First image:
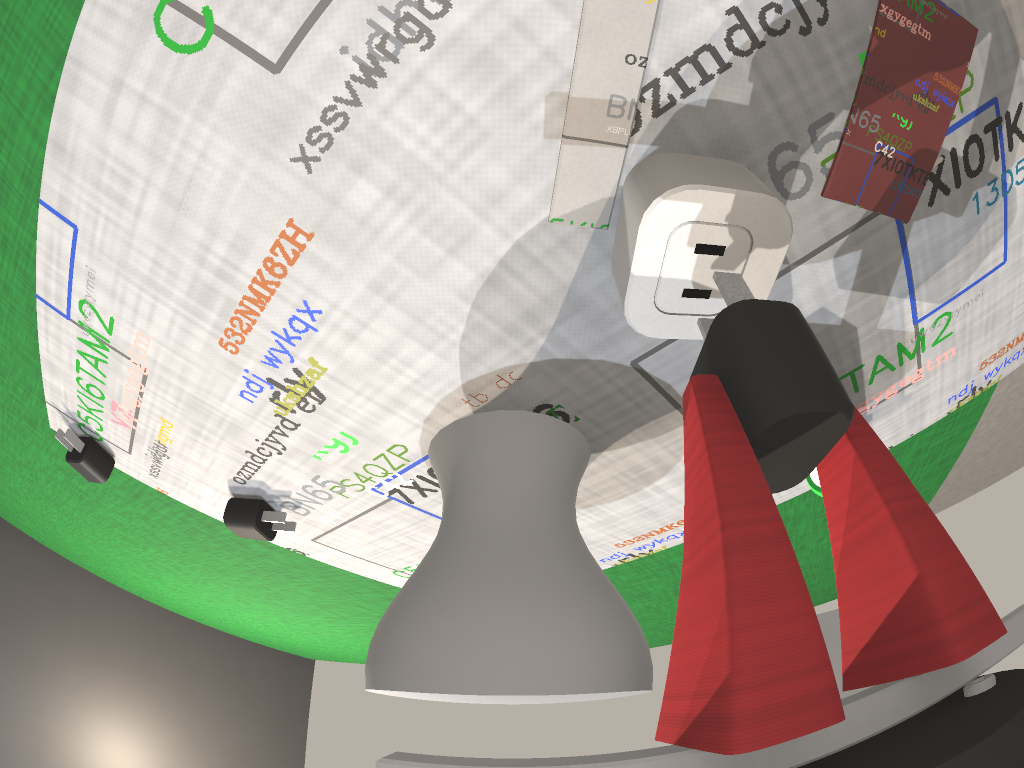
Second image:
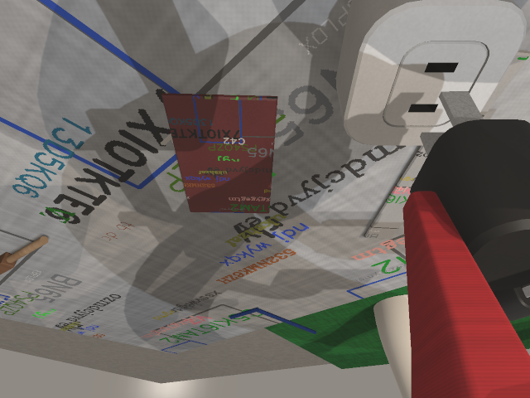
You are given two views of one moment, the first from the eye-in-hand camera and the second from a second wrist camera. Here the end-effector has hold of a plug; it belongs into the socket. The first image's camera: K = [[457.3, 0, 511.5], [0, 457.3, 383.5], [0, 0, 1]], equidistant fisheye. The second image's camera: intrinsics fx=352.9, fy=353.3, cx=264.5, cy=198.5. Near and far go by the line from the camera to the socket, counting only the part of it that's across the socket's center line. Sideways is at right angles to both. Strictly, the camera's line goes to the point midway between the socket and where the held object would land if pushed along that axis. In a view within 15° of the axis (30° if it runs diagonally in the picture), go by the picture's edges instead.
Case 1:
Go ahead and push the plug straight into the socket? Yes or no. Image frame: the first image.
Yes. It's lined up and straight, so slide it straight in.
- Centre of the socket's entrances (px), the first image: (703, 272)
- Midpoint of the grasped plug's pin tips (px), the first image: (717, 297)
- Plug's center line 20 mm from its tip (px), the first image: (748, 364)
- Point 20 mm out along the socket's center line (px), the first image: (732, 329)
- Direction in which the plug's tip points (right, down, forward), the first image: [0.01, -0.75, 0.66]
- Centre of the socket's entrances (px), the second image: (431, 89)
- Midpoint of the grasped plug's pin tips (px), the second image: (441, 114)
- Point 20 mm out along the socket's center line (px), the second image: (455, 142)
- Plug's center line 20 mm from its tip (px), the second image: (470, 175)
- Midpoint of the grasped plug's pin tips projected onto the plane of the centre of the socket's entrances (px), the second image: (430, 89)
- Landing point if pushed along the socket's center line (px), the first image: (704, 271)
